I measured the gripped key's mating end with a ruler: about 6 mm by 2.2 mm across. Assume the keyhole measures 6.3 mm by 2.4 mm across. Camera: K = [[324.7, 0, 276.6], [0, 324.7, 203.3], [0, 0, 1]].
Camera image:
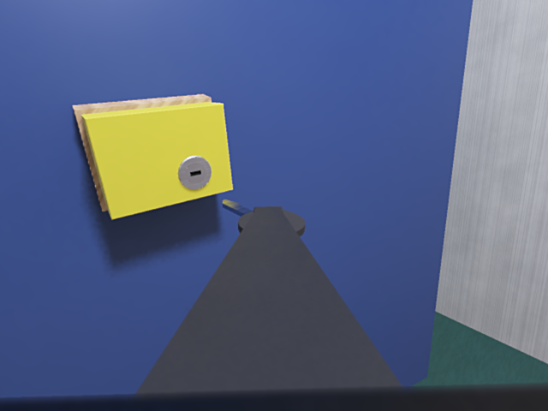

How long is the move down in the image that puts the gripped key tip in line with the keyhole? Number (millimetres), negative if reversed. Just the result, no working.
-7
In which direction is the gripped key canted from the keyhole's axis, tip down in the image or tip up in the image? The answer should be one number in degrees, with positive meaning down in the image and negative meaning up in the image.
-2
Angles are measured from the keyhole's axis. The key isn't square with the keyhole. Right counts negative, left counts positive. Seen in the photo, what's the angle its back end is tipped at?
-11°
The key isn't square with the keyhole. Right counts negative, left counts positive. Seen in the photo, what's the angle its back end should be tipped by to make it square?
11°
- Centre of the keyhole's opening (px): [195, 173]
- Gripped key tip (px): [224, 202]
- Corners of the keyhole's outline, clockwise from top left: [190, 172], [200, 170], [201, 174], [190, 176]
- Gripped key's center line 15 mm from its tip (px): [243, 211]
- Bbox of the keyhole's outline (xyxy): [190, 170, 201, 176]
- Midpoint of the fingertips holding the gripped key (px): [268, 221]
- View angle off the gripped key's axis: 40 degrees
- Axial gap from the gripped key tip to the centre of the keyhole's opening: 36 mm
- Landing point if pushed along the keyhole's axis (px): [198, 184]
